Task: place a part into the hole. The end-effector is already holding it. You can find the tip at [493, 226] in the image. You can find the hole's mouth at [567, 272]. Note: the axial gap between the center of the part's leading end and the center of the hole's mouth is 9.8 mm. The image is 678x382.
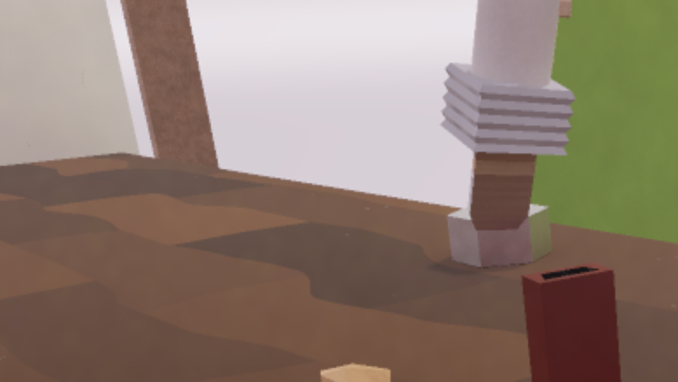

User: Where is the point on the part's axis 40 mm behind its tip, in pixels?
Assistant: [518, 14]
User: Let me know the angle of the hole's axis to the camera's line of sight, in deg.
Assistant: 77°
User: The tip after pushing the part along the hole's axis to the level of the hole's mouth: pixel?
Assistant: [498, 276]
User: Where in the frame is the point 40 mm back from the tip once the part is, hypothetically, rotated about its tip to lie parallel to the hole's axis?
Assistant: [469, 8]
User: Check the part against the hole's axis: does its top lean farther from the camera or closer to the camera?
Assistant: Closer
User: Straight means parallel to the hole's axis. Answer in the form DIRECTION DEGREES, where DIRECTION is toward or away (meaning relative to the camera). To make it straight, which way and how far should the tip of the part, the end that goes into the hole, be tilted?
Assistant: toward 9
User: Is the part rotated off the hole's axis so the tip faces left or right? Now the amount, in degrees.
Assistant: Left, 12°
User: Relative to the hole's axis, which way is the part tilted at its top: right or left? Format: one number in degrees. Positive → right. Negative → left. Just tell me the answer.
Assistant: +12
